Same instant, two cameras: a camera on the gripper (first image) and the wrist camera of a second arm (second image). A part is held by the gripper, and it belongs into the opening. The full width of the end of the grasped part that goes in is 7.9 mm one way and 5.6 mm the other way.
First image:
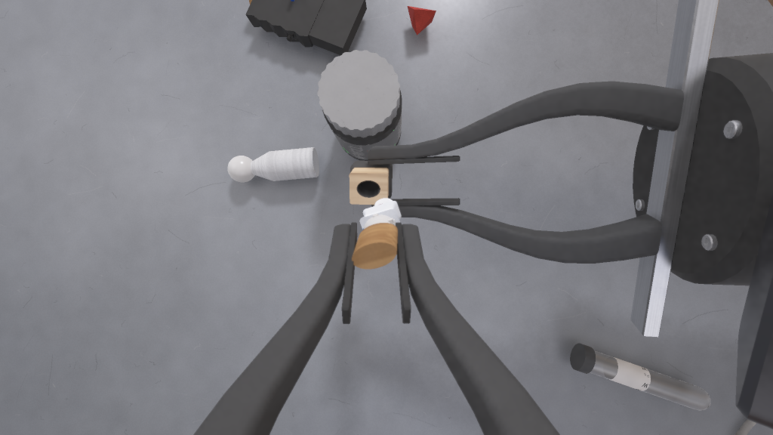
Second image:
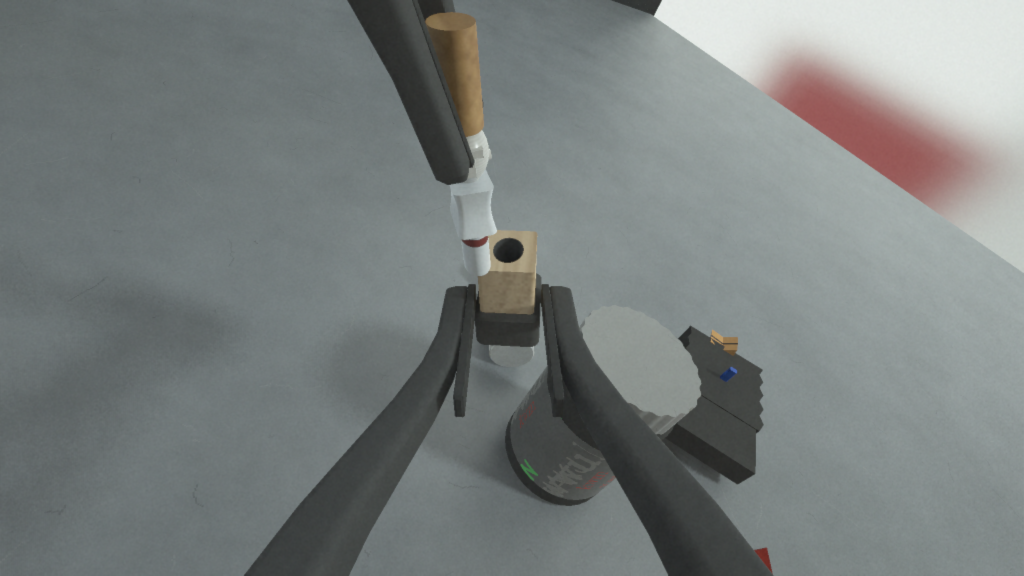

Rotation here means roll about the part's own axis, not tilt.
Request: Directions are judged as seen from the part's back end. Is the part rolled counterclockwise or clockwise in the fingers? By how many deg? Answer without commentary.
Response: Counterclockwise, 19 degrees
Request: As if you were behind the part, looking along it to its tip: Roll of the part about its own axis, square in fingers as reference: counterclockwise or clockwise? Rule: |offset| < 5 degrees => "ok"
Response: Counterclockwise
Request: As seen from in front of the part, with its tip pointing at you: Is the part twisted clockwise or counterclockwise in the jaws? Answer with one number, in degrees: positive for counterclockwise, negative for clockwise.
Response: -19
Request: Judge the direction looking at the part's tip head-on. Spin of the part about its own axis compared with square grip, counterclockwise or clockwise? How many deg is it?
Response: Clockwise, 19 degrees
